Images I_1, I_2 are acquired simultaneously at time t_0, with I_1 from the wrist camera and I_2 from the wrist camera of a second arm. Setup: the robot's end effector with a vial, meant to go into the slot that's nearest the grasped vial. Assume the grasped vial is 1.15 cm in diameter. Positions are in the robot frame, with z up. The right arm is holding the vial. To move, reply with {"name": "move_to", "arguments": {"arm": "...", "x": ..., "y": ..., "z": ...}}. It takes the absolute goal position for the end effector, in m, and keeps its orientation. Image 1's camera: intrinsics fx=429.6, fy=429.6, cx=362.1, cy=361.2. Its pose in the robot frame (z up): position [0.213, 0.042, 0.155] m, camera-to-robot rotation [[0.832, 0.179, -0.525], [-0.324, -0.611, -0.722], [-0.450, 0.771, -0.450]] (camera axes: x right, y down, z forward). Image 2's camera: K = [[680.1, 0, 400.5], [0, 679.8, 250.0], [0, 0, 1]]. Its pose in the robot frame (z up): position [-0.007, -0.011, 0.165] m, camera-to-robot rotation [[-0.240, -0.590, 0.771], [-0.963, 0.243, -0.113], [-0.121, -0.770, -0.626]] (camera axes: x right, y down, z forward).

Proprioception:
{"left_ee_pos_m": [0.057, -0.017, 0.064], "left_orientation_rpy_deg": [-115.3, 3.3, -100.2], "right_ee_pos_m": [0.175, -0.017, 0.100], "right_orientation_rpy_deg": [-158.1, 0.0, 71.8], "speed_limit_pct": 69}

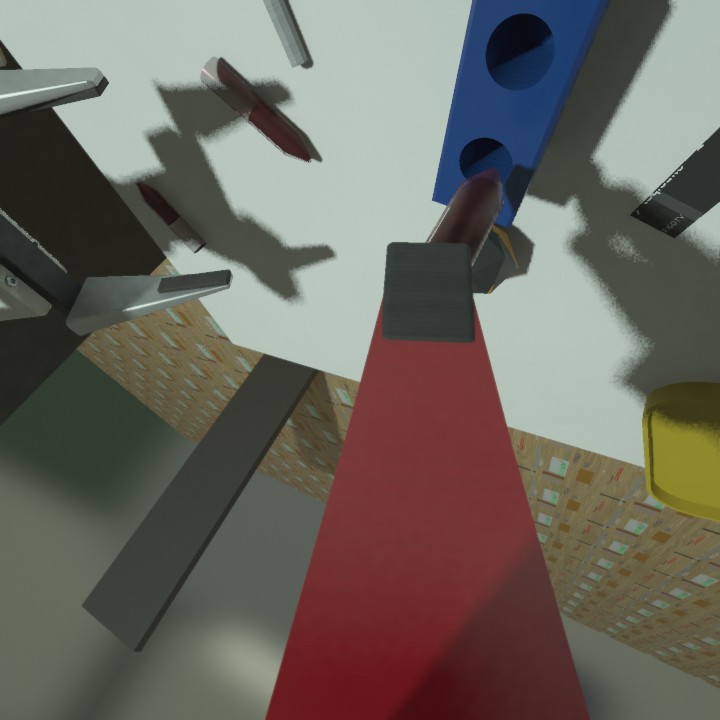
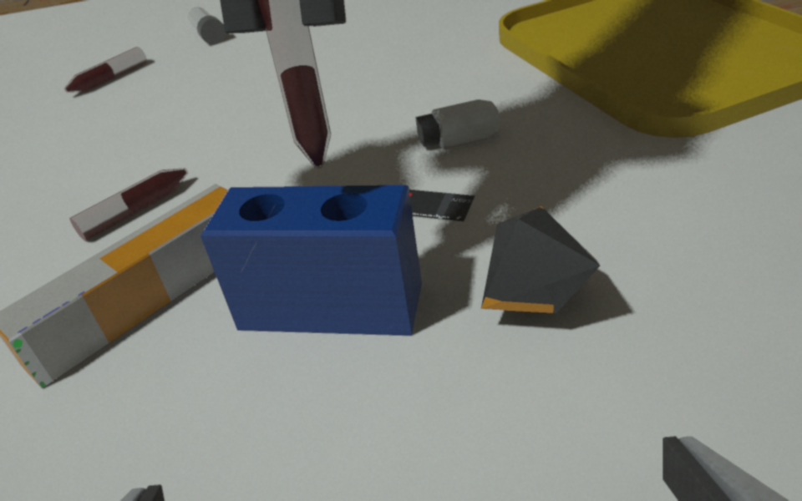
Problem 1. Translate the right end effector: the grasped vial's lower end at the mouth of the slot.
{"name": "move_to", "arguments": {"arm": "right", "x": 0.168, "y": -0.021, "z": 0.088}}
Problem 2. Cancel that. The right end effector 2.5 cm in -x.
{"name": "move_to", "arguments": {"arm": "right", "x": 0.150, "y": -0.017, "z": 0.100}}
